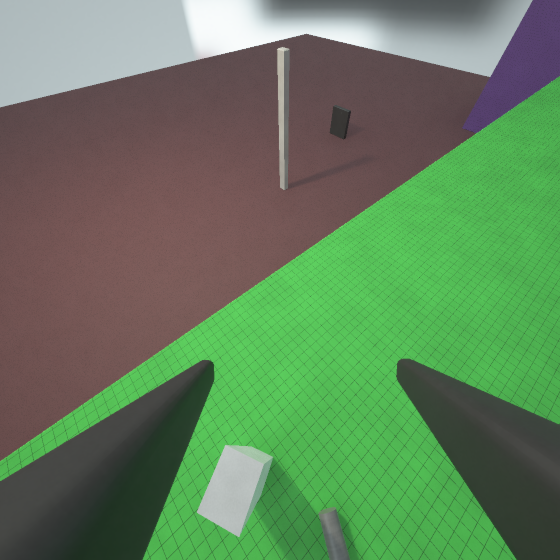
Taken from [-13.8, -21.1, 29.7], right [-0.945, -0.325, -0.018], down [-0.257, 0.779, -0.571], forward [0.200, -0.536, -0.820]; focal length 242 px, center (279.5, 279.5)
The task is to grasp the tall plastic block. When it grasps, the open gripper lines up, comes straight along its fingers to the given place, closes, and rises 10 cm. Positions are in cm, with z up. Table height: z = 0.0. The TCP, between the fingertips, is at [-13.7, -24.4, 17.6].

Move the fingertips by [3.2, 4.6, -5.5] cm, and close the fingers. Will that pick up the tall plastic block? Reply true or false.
true

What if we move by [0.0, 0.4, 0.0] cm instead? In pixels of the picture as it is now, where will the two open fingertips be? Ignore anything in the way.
[210, 379] and [396, 377]

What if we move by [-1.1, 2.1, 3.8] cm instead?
[182, 416] and [478, 415]

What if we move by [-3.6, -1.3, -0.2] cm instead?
[291, 370] and [473, 369]

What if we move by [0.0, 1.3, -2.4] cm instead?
[213, 406] and [378, 405]
